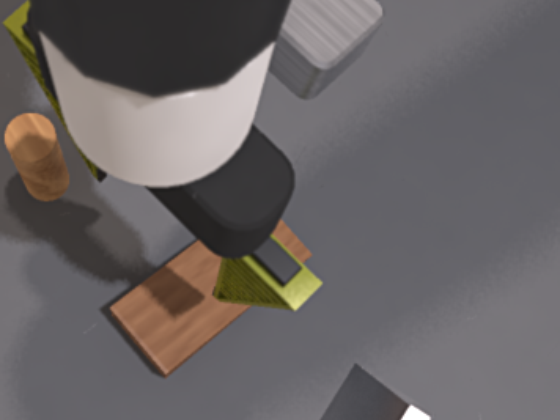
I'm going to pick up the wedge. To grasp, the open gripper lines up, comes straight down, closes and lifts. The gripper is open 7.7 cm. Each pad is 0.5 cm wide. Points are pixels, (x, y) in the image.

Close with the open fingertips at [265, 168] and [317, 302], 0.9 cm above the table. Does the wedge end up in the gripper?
No.
